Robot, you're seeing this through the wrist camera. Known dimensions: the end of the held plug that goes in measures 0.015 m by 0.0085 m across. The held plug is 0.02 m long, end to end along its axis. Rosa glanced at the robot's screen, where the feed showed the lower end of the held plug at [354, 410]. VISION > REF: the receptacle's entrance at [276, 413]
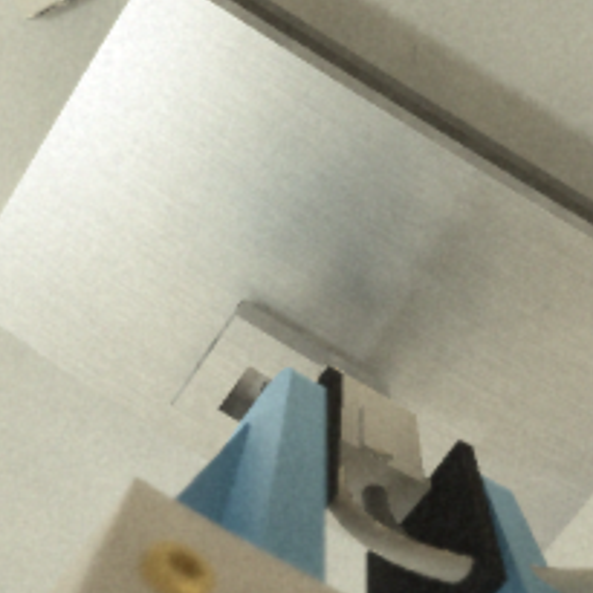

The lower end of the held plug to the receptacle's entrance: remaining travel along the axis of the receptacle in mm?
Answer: 11.0 mm
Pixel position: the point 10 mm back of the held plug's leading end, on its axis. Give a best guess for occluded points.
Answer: [353, 444]
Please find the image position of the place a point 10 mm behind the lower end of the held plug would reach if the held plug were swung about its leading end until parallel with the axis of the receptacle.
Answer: [353, 441]
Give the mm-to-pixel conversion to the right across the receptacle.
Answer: 6.6
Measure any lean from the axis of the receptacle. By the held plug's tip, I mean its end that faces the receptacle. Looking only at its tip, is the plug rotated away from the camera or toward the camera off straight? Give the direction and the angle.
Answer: Toward the camera, 3°
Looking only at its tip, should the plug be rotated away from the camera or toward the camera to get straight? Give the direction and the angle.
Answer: Away from the camera, 3°
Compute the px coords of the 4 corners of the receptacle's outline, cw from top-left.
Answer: [248, 365], [336, 416], [303, 459], [217, 409]
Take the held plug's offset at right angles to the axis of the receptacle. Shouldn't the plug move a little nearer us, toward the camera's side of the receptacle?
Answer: No
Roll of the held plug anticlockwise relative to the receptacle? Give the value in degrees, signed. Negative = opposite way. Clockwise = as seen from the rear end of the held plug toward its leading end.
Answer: -1
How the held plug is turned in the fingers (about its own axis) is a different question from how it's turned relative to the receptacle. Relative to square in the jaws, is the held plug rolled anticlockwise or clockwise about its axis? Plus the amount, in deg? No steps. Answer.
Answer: clockwise, 1 degree
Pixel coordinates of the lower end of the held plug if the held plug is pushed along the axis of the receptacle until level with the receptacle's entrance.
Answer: [354, 380]
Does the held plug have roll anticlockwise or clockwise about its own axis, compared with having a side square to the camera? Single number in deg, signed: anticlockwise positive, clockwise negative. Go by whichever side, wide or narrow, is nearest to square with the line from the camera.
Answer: -34
